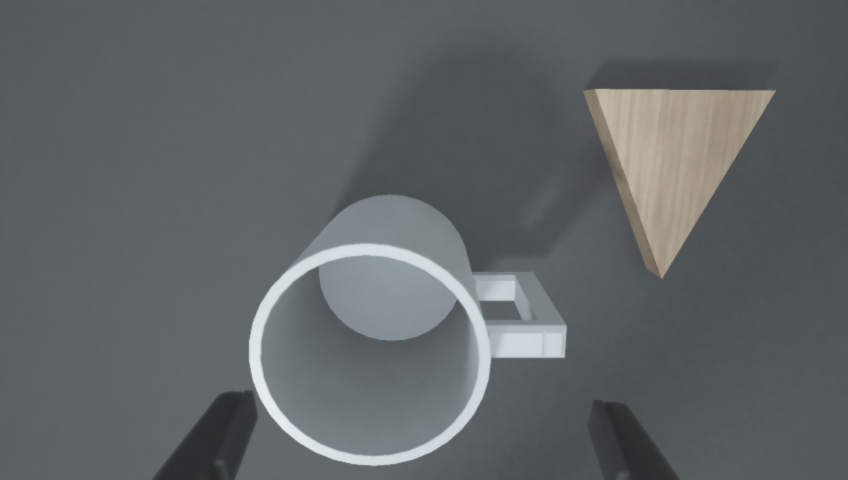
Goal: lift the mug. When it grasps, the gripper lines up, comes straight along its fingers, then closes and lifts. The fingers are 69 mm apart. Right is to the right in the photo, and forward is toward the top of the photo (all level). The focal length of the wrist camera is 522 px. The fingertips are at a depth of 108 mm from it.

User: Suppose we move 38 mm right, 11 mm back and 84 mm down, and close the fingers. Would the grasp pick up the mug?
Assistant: Yes.

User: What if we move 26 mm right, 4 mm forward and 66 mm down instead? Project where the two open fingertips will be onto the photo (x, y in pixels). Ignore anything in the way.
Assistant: [398, 283] and [609, 288]
